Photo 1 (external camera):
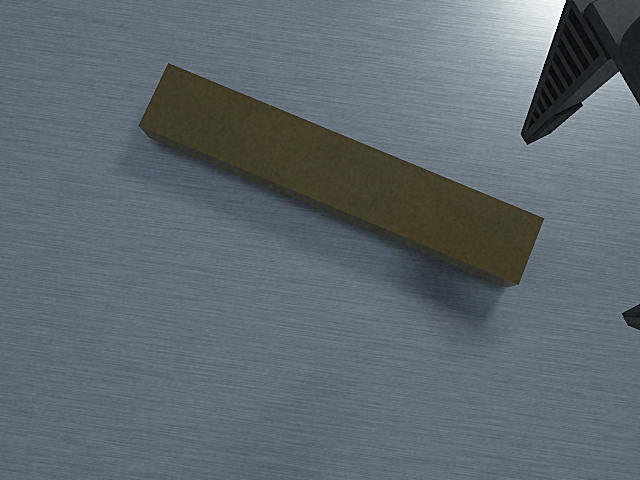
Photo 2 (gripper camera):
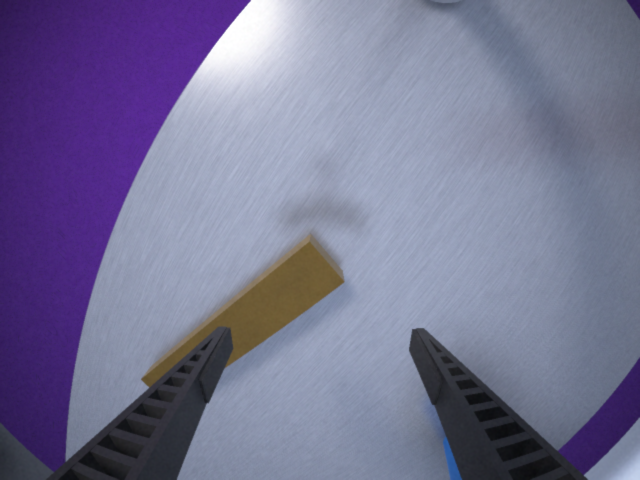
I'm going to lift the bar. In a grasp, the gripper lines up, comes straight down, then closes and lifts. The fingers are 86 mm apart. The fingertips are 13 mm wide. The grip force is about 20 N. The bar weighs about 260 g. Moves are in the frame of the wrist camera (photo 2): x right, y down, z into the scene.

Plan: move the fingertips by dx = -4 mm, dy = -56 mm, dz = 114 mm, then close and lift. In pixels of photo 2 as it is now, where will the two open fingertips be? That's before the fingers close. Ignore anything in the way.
[263, 229] and [366, 229]

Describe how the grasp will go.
A finger catches its edge, and pushes it aside.
